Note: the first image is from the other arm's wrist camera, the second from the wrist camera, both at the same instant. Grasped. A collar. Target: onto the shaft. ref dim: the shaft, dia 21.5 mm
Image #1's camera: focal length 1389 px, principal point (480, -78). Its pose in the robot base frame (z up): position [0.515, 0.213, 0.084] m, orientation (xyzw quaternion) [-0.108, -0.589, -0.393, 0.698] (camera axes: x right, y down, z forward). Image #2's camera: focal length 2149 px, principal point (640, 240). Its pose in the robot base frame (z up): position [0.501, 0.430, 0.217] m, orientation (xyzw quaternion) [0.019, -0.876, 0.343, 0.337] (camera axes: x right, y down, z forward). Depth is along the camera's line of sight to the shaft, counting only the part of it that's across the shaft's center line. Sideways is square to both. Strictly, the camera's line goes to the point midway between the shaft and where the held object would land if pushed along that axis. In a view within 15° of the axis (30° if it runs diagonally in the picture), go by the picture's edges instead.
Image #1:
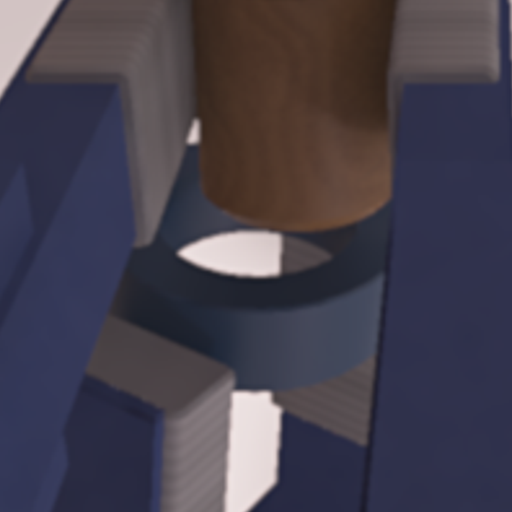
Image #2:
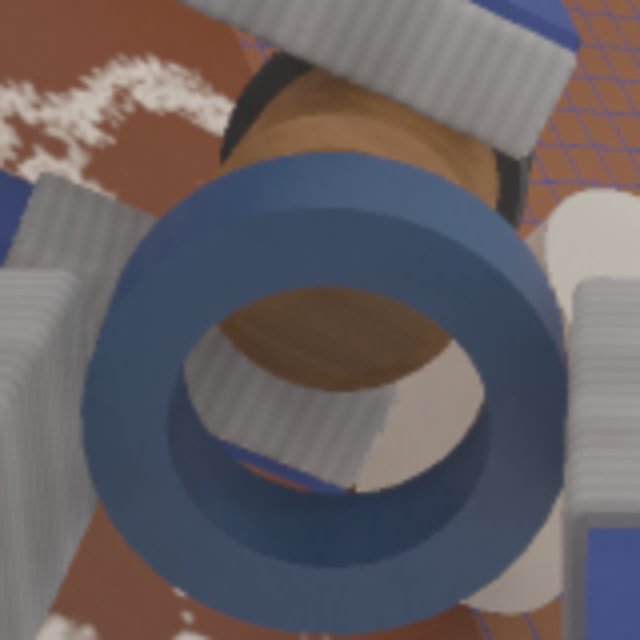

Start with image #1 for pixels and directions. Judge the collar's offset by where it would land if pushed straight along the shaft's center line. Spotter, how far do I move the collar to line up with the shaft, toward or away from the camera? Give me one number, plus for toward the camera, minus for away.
+4 mm
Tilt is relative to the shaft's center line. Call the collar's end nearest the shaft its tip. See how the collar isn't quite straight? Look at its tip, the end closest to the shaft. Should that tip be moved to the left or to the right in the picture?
Left
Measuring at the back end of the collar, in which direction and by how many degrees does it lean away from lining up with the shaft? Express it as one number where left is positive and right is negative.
+5°
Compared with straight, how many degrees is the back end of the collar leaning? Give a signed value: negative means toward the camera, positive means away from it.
+8°
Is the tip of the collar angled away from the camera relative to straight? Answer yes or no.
no
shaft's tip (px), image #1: (304, 193)
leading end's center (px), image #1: (258, 213)
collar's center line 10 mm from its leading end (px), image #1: (254, 289)
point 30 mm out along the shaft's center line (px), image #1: (313, 444)
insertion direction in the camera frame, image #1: [0.00, -0.97, -0.24]
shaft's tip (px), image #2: (334, 262)
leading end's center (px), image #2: (337, 363)
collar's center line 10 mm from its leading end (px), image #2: (329, 431)
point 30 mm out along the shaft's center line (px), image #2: (273, 398)
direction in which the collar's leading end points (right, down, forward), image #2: [-0.08, -0.41, 0.91]
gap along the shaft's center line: 4 mm
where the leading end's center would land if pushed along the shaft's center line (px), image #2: (343, 346)
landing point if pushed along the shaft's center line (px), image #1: (257, 180)
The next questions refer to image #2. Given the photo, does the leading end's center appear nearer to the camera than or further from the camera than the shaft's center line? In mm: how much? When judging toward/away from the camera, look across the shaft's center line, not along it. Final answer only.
6 mm further
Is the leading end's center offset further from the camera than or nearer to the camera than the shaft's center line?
further
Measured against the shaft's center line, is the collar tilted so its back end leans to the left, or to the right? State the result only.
right
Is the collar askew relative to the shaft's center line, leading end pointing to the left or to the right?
left
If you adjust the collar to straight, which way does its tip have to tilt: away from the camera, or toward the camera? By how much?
Away from the camera, 7 degrees
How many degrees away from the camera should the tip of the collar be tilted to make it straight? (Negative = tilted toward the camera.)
7°
